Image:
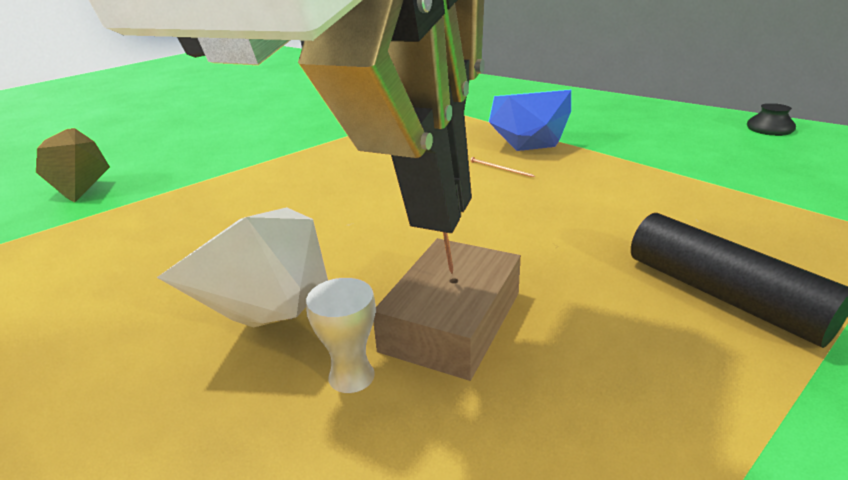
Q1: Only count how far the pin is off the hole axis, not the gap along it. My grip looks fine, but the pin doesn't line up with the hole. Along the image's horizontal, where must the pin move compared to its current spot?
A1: To the right of it.

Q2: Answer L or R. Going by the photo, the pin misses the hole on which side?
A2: L

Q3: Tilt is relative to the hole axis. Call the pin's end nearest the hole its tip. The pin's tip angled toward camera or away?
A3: away

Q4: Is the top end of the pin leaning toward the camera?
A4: Yes

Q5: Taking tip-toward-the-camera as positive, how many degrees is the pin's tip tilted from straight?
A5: -12 degrees

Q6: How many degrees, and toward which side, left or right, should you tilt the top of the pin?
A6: 6 degrees, right

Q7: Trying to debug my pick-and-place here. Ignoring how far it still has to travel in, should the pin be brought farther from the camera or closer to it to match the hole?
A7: Farther
